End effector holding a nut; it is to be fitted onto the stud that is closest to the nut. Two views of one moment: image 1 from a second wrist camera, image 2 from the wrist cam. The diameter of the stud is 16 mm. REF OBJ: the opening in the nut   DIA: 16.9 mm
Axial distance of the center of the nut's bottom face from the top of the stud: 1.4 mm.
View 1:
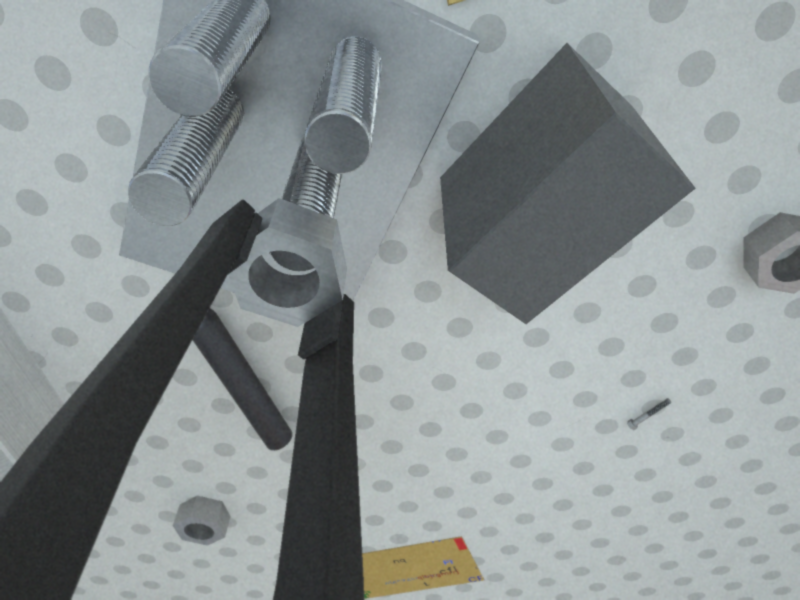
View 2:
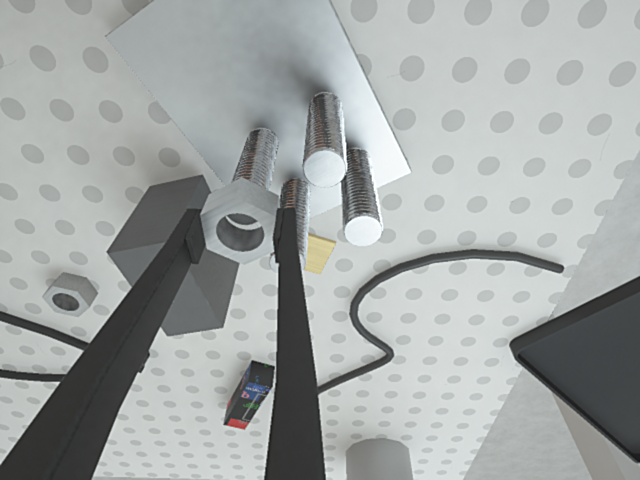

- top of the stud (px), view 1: (297, 248)
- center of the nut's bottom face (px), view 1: (292, 248)
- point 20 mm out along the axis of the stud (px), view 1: (284, 296)
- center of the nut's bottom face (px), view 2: (246, 211)
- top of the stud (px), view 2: (243, 209)
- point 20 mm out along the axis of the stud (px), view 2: (234, 242)
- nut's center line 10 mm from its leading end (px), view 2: (241, 227)
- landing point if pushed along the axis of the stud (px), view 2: (246, 209)
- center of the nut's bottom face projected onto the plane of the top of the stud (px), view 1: (293, 245)

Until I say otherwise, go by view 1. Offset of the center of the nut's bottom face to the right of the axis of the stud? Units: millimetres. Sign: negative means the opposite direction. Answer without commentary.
-1.0

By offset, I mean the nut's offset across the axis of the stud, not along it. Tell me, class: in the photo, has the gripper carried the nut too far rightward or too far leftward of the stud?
It has carried it too far leftward.

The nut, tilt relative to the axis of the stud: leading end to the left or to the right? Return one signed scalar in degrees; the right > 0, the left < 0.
0

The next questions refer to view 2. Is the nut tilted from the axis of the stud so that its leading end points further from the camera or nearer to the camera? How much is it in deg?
0°
